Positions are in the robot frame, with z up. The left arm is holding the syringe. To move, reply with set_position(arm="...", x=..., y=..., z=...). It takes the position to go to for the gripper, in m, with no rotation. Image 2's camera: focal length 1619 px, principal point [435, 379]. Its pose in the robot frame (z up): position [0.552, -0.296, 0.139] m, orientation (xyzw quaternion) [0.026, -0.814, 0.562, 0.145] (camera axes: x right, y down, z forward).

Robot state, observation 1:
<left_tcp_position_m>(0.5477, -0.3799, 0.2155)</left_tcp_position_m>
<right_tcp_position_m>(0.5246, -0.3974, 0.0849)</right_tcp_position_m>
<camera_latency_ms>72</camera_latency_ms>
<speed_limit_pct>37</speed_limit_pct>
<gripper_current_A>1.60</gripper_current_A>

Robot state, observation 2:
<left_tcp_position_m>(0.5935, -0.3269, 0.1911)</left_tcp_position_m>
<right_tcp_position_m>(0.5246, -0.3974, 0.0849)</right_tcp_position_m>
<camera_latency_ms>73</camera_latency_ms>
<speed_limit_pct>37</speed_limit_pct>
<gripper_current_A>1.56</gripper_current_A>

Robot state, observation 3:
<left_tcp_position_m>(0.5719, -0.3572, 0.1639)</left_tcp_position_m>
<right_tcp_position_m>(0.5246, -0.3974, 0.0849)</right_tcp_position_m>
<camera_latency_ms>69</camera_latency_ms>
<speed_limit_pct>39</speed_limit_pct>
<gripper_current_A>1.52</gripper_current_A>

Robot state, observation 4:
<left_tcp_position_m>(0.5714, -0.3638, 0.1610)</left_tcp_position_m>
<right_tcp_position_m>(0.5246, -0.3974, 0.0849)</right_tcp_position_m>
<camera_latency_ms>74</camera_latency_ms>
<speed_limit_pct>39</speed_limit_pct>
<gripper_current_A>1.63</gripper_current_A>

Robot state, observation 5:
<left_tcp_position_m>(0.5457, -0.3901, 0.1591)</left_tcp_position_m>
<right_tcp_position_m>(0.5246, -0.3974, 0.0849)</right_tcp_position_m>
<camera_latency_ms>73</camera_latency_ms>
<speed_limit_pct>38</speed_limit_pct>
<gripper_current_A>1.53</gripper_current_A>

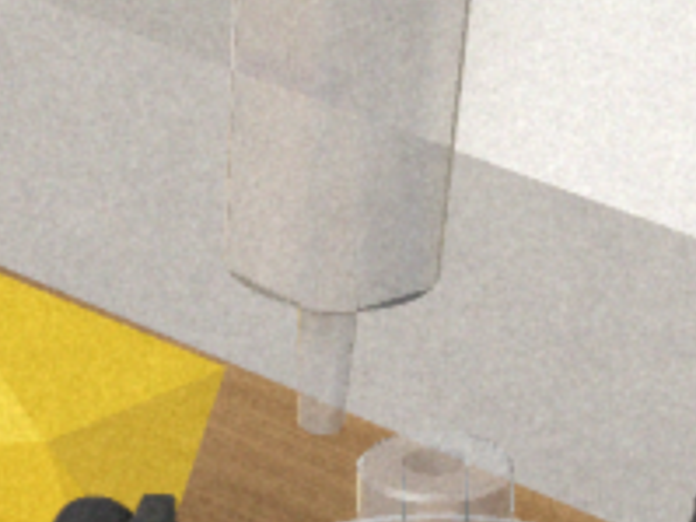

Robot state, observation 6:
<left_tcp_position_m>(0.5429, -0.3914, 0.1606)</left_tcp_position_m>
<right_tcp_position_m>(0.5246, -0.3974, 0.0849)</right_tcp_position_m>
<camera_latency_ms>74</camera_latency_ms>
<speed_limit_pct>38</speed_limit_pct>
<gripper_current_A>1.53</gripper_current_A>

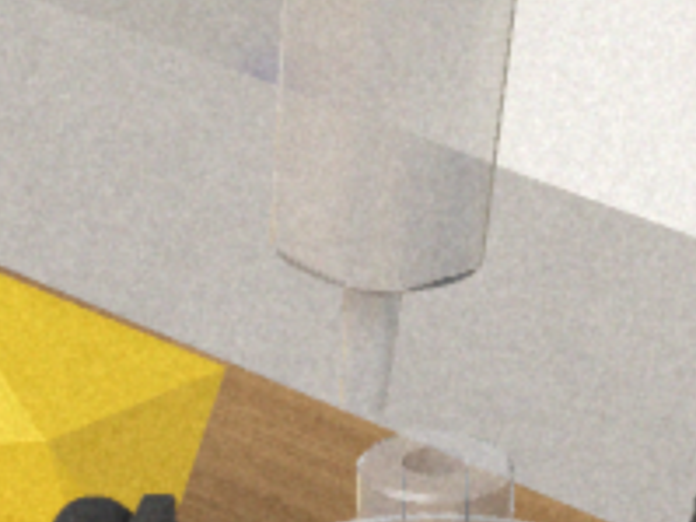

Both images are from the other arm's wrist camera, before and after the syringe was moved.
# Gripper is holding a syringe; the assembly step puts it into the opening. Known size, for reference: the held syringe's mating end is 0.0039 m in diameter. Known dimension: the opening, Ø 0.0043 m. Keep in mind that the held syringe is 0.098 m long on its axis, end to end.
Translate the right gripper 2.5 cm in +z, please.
set_position(arm="right", x=0.5246, y=-0.3974, z=0.1099)

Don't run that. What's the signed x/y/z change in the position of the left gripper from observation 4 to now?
(-0.0285, -0.0276, -0.0004)
